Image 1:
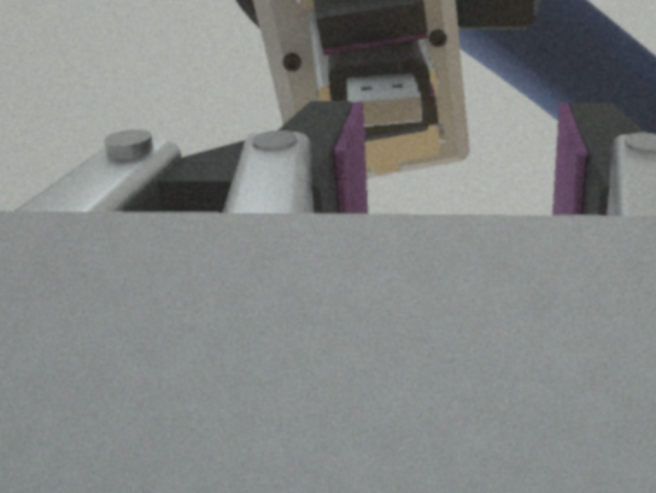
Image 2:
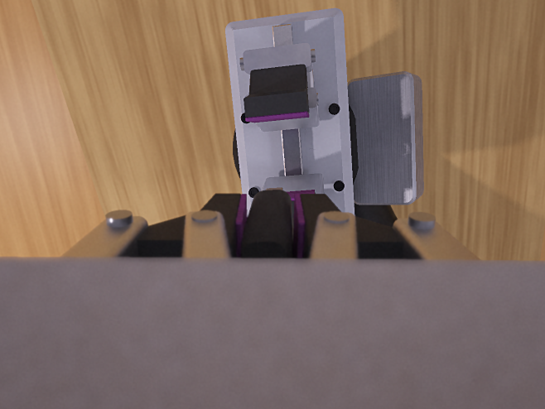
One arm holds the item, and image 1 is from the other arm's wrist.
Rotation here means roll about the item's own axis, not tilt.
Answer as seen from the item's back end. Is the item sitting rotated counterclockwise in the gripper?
Yes
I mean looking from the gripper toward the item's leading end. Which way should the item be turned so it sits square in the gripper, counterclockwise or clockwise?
Clockwise
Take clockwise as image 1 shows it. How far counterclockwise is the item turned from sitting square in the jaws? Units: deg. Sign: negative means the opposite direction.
-5
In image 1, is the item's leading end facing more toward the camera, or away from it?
Toward
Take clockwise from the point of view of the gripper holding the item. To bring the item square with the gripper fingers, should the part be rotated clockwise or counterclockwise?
Clockwise
